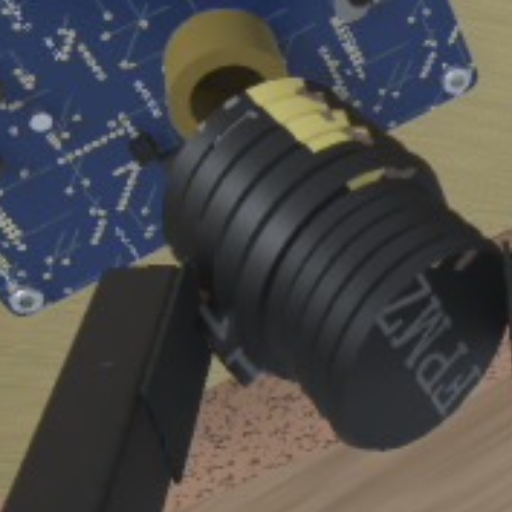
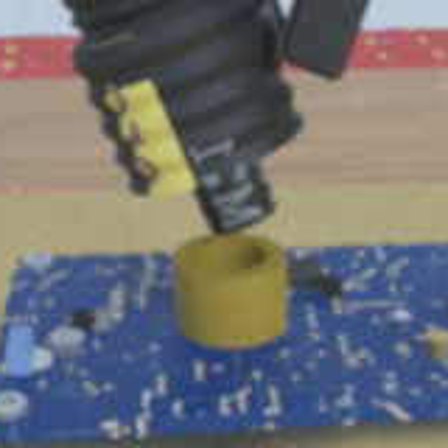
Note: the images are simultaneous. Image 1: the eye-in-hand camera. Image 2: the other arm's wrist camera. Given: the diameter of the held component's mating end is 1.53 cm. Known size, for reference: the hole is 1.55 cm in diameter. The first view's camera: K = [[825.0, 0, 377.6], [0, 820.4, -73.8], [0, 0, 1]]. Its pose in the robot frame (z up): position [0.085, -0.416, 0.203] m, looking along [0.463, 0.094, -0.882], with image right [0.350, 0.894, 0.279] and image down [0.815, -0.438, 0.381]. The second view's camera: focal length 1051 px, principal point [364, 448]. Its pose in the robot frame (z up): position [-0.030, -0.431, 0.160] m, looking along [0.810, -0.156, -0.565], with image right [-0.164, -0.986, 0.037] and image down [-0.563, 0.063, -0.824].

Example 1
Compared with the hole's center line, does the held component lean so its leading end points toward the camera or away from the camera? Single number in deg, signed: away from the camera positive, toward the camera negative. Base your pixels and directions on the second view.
-4

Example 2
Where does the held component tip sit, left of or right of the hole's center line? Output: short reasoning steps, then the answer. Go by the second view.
Leading end at [243, 218], hole at [230, 255]
Gap along the axis ≈ 6.6 mm
Pushed straight in, it lands at [244, 247]
Its miss has a component of 14.3 px right
Scale that way ≈ 4.77 px/mm
Offset = 14.3 / 4.77 = 3.0 mm
So: right

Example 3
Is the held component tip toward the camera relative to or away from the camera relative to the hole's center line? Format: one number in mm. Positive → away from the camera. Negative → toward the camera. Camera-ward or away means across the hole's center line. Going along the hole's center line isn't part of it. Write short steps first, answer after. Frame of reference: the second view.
The second view: leading end at [243, 218], hole at [230, 255]
The first view: leading end at [227, 140], hole at [230, 99]
Let g be the gap along the axis, d the offset away from the second view's camera, and s the offset to the right in the second view
s ≈ 3.0 mm
In the second view it looks 7.5 mm out along the axis: 0.91 g + 0.41 d = 7.5
In the first view it looks 7.3 mm out along the axis: 0.57 g + 0.8 d + 0.18 s = 7.3
Solving: g = 6.5 mm, d = 3.8 mm
So: 3.8

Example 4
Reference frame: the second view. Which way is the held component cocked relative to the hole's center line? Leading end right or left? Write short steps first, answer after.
Leading end at [243, 218]
30 mm back along its center line: [185, 78]
If it were straight, that would be at [239, 70]
The difference has a component of 54.7 px left
At about 5.21 px/mm, that's 54.7 / 5.21 = 10.5 mm
Its back end leans asin(10.5 / 30) = 20° that way, so its leading end points right
So: right
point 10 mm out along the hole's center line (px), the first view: [237, 130]
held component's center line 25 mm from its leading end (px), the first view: [297, 212]
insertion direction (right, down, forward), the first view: [-0.28, -0.38, 0.88]
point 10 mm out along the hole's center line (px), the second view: [228, 209]
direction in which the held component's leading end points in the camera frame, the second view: [0.32, 0.80, 0.51]
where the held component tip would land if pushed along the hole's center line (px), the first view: [223, 120]

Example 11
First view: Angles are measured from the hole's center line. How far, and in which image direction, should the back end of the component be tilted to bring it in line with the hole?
21° to the left

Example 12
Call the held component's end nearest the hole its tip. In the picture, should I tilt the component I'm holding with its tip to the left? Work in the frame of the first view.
No
